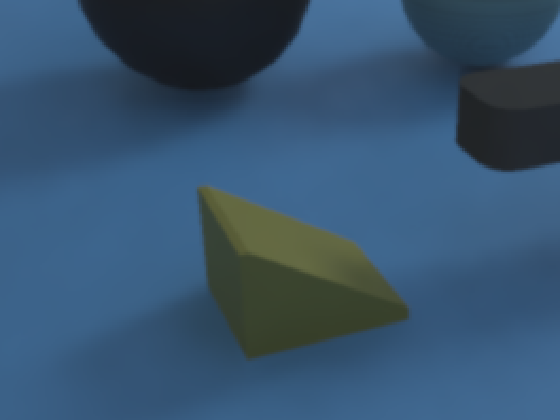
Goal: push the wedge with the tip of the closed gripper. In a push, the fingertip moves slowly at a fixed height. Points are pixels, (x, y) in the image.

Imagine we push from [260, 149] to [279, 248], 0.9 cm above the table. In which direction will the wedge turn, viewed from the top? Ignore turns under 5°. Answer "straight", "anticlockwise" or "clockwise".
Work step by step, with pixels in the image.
In the image, it goes mostly down.
The center of mass is at [283, 272].
The push's line passes through the center of mass.
Pushing down, through the center of mass, slides it with almost no turn.
Answer: straight
